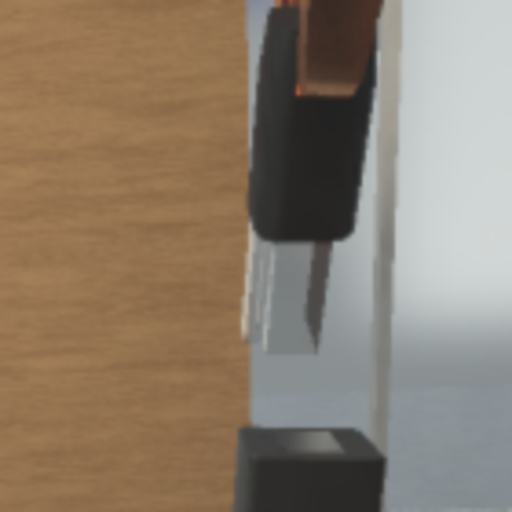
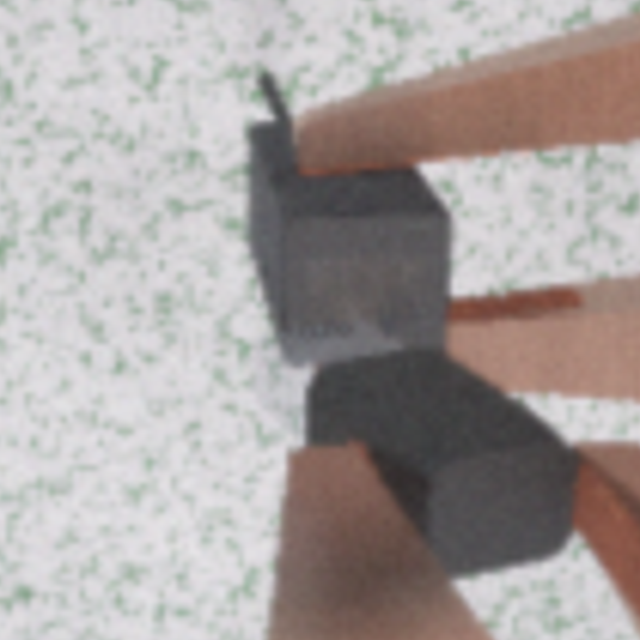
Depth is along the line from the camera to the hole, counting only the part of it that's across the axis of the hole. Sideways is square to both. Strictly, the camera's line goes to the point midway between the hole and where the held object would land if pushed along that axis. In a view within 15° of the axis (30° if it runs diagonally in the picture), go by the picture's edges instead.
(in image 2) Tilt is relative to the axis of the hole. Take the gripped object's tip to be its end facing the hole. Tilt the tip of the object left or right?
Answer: Right

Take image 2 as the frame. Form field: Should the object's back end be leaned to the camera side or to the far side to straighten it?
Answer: The back end should be leaned 8° to the camera side.

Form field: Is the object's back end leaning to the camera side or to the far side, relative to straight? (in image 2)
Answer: The back end leans 8° to the far side.

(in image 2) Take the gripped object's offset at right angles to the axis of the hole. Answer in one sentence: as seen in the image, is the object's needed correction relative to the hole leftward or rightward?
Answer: Its needed correction is rightward.
